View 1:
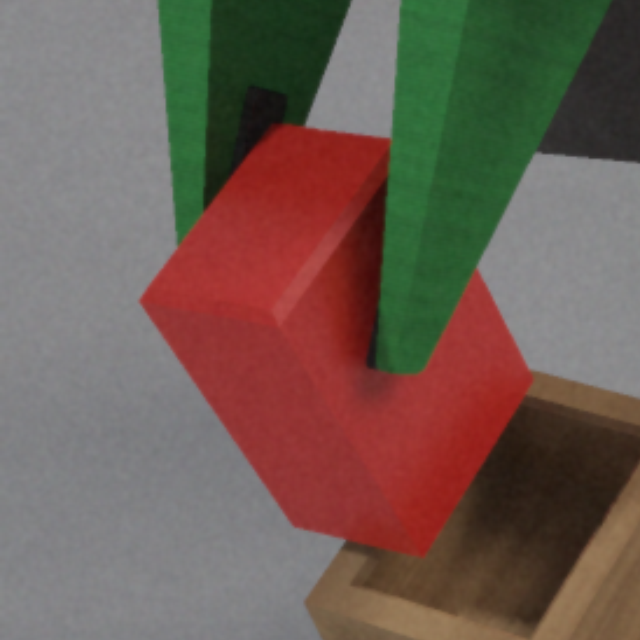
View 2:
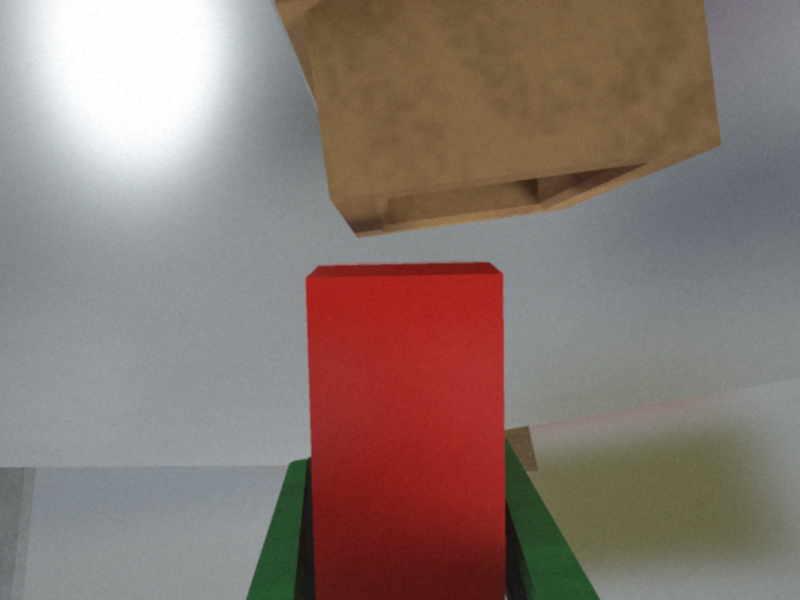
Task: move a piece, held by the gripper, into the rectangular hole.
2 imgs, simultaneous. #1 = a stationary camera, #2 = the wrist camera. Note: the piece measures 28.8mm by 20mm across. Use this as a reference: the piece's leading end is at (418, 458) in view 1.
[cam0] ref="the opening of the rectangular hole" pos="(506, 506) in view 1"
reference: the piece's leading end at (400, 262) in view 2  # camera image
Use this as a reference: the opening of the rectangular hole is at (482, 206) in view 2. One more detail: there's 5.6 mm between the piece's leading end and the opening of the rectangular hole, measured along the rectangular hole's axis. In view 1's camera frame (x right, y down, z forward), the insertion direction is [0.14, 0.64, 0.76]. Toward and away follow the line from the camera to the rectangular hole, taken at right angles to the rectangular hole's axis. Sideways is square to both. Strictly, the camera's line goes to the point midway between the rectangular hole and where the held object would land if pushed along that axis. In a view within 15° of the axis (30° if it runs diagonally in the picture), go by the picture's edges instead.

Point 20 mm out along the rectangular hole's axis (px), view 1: (468, 402)
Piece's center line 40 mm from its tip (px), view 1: (285, 235)
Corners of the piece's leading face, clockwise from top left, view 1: (413, 370), (525, 391), (424, 554), (309, 527)
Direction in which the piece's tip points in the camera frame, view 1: [0.26, 0.63, 0.73]
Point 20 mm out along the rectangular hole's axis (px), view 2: (503, 361)
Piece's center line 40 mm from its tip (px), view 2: (406, 564)
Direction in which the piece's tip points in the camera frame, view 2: [-0.02, -1.00, -0.07]
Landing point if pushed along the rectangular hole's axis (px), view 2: (394, 218)
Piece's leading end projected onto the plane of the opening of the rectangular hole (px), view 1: (429, 486)
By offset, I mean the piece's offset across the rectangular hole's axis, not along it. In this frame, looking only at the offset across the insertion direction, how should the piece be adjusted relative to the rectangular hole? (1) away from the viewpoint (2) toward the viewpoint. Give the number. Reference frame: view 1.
2
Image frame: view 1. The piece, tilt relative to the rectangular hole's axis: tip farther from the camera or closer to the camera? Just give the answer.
Closer
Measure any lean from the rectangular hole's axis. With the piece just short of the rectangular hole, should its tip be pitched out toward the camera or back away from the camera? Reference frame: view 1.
Back away from the camera
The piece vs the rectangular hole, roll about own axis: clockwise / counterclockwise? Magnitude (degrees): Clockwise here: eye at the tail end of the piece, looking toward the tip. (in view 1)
0°
